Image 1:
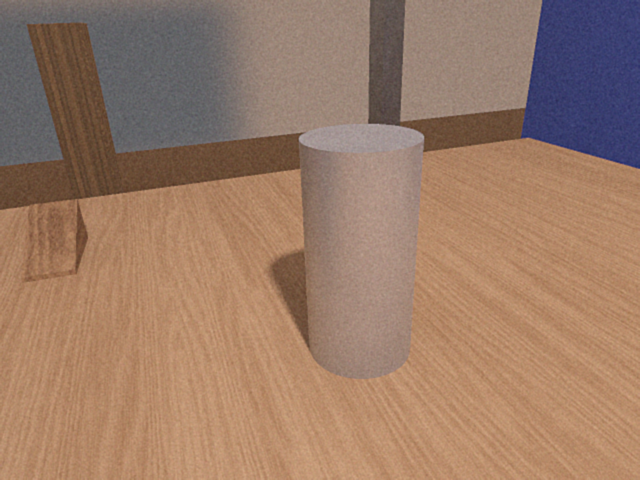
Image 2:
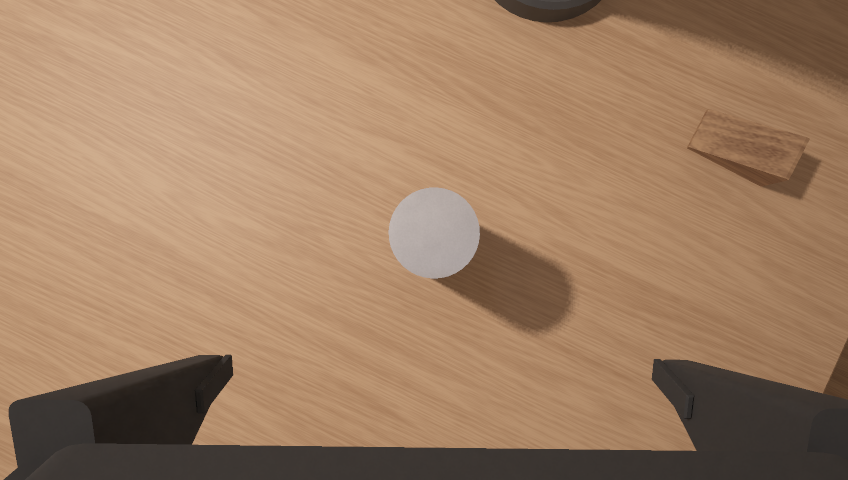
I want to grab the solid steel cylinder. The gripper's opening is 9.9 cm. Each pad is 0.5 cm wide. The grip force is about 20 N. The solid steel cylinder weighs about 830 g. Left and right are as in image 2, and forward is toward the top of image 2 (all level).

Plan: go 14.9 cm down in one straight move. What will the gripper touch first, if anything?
Nothing
